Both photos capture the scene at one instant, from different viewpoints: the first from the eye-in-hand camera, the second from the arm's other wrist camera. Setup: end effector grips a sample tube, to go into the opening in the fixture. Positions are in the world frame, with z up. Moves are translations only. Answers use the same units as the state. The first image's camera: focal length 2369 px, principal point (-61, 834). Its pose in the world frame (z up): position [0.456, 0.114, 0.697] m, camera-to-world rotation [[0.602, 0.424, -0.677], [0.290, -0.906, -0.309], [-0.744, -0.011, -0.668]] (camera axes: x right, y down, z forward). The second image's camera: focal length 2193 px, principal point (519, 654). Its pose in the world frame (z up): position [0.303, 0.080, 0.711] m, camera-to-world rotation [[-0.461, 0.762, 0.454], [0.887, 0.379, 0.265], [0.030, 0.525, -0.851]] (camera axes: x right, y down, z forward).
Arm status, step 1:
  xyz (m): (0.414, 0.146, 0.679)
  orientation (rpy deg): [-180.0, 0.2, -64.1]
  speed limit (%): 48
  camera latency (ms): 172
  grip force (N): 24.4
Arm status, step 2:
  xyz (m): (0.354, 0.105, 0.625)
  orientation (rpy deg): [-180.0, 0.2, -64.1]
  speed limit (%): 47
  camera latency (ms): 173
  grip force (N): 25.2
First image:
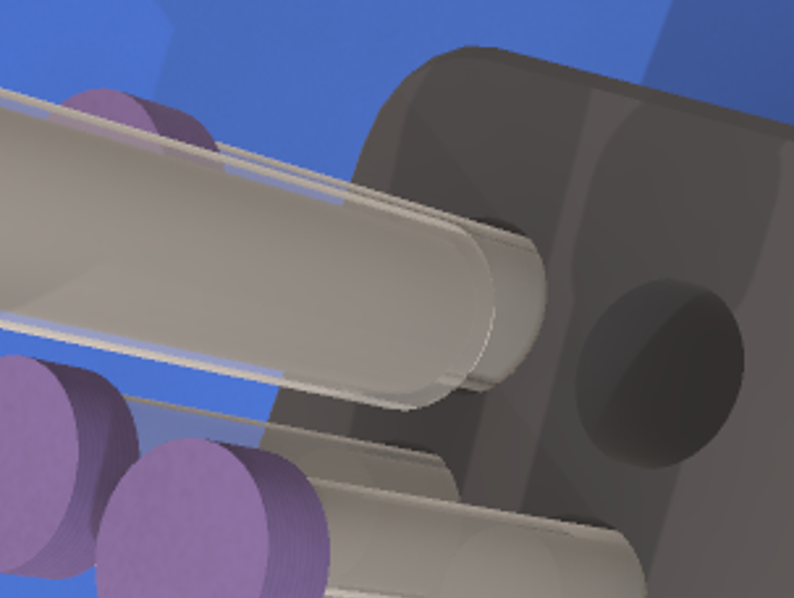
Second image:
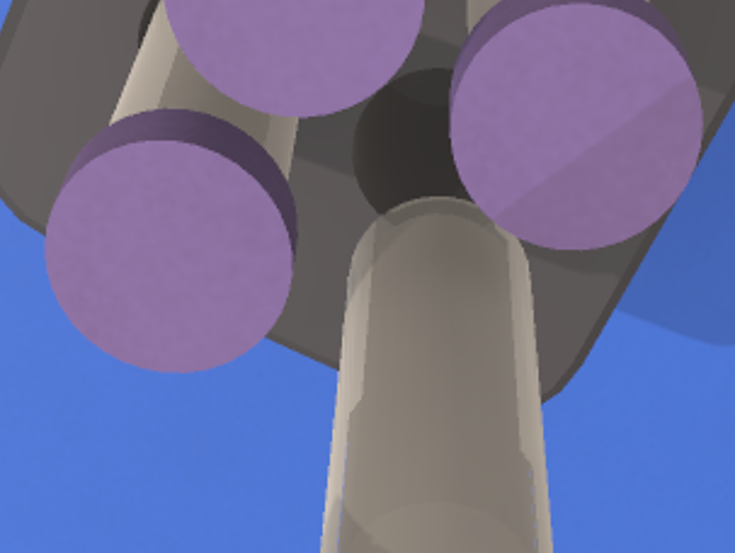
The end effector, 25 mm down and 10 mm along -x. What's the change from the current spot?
(-0.010, 0.000, -0.025)
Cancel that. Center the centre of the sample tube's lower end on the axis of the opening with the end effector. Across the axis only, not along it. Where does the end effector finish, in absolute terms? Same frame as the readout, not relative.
(0.355, 0.105, 0.625)
